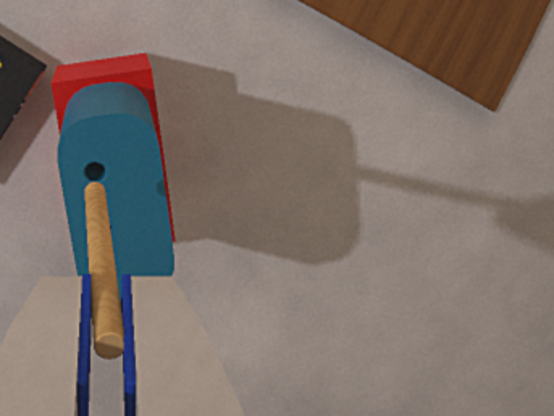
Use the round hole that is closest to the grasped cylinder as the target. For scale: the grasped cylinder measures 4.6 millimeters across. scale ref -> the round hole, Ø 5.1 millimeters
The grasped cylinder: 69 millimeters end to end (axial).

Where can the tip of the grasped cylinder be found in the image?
(94, 191)

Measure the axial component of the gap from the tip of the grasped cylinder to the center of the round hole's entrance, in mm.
16.0 mm

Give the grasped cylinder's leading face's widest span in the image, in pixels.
20 px

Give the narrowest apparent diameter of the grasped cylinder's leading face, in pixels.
19 px

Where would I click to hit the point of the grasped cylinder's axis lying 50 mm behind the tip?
(104, 289)

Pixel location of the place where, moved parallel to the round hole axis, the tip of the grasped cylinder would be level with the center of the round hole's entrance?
(95, 170)

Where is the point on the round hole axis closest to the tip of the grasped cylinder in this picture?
(94, 194)

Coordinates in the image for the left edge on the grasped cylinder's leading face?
(84, 191)

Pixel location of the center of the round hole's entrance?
(95, 172)
